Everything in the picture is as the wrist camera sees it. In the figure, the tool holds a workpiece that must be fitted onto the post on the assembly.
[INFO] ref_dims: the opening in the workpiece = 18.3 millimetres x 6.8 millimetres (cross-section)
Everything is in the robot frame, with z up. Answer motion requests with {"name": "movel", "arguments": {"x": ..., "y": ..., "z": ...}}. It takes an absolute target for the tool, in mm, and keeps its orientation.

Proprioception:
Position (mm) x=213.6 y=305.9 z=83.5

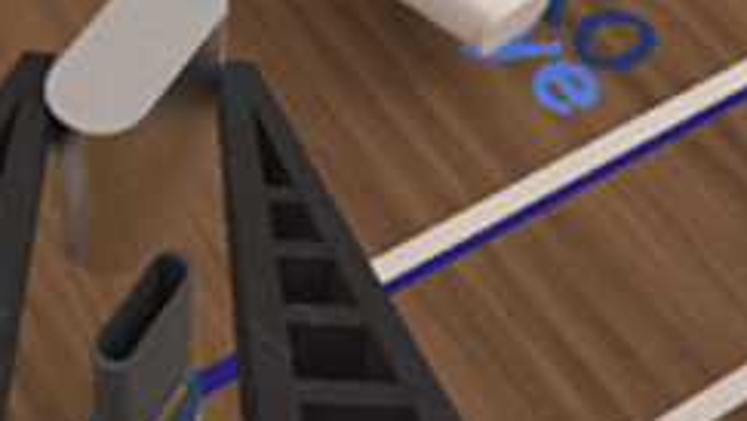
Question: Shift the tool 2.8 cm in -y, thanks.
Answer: {"name": "movel", "arguments": {"x": 213.6, "y": 277.9, "z": 83.5}}
